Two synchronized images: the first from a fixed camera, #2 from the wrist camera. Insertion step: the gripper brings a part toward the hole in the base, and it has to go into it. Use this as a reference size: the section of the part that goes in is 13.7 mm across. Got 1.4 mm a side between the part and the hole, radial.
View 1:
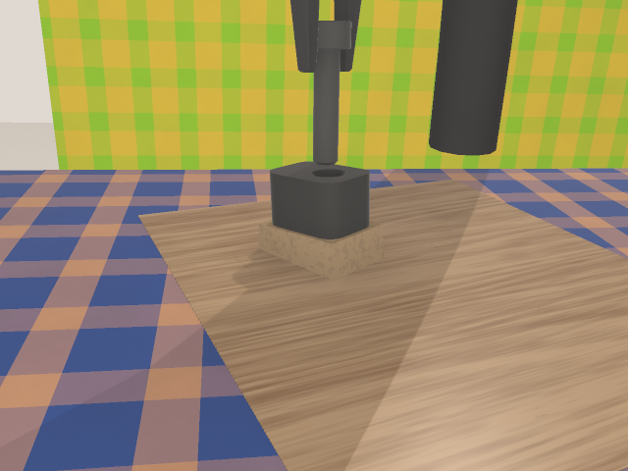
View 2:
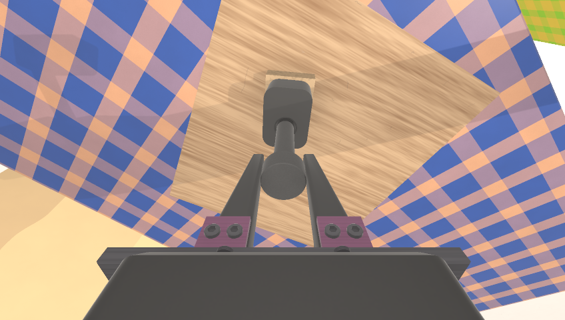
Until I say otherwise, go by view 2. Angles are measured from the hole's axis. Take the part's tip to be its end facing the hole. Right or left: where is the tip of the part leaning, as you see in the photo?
left

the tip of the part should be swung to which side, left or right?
right

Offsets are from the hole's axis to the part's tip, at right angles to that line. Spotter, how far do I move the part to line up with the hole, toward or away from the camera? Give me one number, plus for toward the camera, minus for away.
-2.0 mm

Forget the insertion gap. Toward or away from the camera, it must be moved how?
Away from the camera
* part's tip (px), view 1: (325, 163)
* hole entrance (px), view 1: (328, 173)
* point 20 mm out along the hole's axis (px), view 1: (327, 136)
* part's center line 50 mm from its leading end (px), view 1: (326, 68)
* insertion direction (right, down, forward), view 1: [0.03, 0.94, 0.33]
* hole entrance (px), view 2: (285, 127)
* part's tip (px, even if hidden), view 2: (285, 128)
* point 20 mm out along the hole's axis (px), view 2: (284, 138)
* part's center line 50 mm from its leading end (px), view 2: (284, 160)
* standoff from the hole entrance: 5.2 mm
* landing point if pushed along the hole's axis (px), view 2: (285, 125)
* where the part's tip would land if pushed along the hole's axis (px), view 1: (325, 172)
